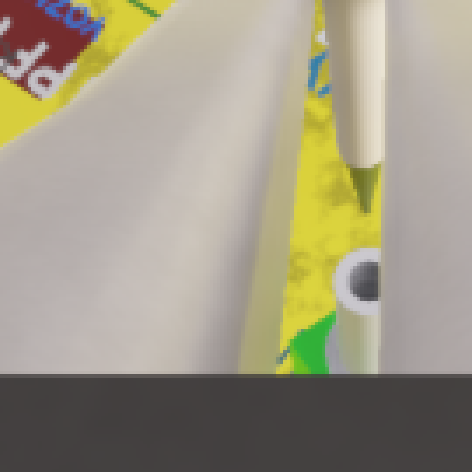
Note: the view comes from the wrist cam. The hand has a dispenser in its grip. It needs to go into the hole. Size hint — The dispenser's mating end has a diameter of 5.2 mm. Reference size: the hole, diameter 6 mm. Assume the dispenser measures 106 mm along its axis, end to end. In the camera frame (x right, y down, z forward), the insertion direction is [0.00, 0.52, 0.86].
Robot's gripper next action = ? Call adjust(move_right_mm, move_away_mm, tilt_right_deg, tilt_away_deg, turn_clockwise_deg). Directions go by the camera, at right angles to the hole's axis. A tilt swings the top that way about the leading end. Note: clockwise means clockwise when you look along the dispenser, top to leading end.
adjust(0.0, -0.1, 0, 8, 0)
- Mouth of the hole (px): (368, 281)
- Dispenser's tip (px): (366, 210)
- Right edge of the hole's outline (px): (389, 280)
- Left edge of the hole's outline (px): (347, 281)
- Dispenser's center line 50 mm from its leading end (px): (359, 82)
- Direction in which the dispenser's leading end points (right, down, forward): [0.00, 0.40, 0.92]
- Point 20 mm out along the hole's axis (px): (366, 226)
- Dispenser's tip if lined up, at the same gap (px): (366, 211)
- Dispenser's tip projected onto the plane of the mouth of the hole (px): (368, 280)
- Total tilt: 7.7 deg
